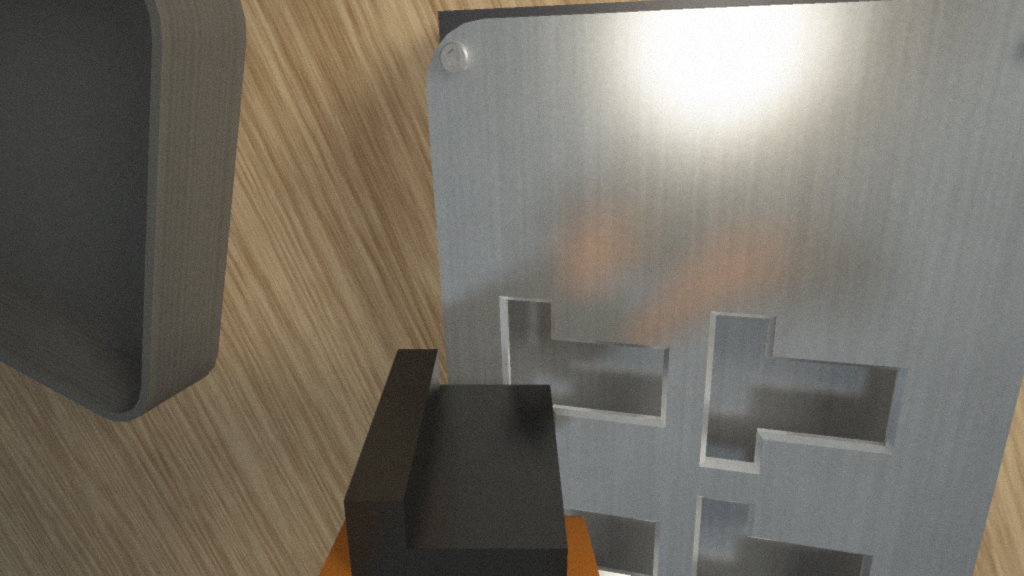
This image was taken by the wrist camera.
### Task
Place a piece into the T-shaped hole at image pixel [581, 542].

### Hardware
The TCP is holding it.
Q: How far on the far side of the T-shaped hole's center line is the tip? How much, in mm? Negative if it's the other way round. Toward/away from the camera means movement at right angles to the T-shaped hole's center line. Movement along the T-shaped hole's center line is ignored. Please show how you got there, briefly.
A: Tip at (475, 415), T-shaped hole at (581, 542)
Gap along the axis ≈ 5.5 mm
Pushed straight in, it lands at (485, 400)
Its miss has a component of 89.1 px closer to the camera
Scale that way ≈ 4.22 px/mm
Offset = 89.1 / 4.22 = 21.1 mm
Final answer: -21.1
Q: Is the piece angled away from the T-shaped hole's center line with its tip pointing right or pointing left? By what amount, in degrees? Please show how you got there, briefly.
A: Tip at (475, 415)
30 mm back along its center line: (465, 531)
If it were straight, that would be at (406, 524)
The difference has a component of 56.9 px right
At about 7.16 px/mm, that's 56.9 / 7.16 = 7.9 mm
Its back end leans asin(7.9 / 30) = 15° that way, so its tip points left
Final answer: Left, 15 deg
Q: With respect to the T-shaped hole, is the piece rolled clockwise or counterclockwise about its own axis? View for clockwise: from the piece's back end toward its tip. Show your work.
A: Across its tip, its midline runs from (402, 415) to (549, 415)
Matched to the T-shaped hole, that would run from (402, 417) to (549, 413)
So it's rolled about 2° clockwise
Final answer: Clockwise
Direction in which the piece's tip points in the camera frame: [0.00, -0.36, 0.93]
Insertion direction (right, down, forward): [0.28, -0.34, 0.90]
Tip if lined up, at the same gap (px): (576, 562)
